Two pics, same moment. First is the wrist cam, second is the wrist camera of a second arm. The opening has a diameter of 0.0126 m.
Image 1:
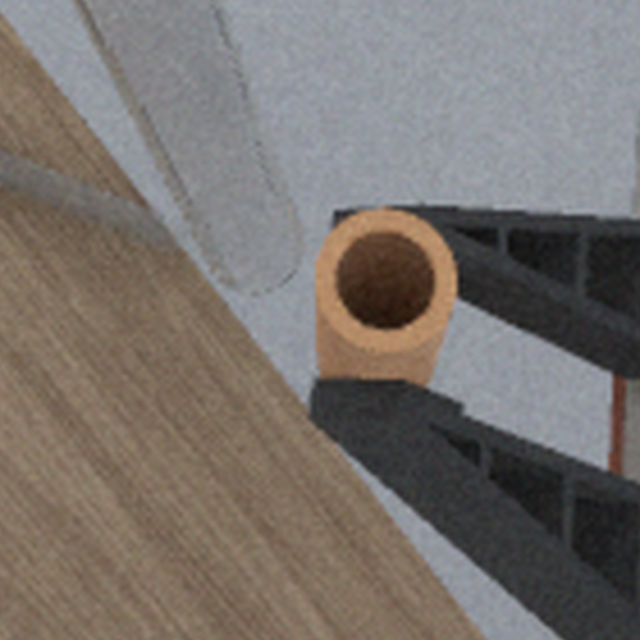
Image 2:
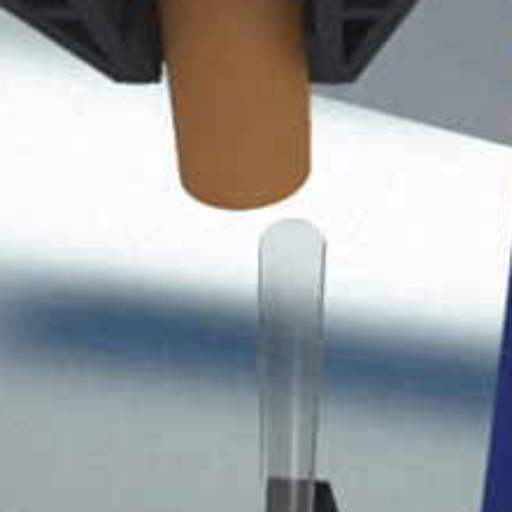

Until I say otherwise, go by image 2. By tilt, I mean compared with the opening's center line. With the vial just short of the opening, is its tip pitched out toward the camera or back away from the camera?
Out toward the camera
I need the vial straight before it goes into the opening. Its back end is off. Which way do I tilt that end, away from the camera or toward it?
Toward the camera.
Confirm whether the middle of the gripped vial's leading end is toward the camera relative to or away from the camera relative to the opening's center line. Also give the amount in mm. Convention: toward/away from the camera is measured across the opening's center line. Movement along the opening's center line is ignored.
Away, 14.4 mm
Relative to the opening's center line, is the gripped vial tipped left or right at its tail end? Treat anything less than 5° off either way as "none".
none
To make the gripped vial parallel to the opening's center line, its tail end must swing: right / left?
Right
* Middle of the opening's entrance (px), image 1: [385, 279]
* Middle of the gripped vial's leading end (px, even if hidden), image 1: [255, 246]
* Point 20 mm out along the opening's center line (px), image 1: [390, 239]
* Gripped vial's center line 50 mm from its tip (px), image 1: [180, 71]
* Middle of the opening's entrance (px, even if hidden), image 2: [245, 167]
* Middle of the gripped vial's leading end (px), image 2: [292, 241]
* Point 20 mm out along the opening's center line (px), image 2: [253, 277]
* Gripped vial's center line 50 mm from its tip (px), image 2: [289, 414]
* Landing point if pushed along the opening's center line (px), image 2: [287, 106]
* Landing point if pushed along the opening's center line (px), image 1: [263, 298]
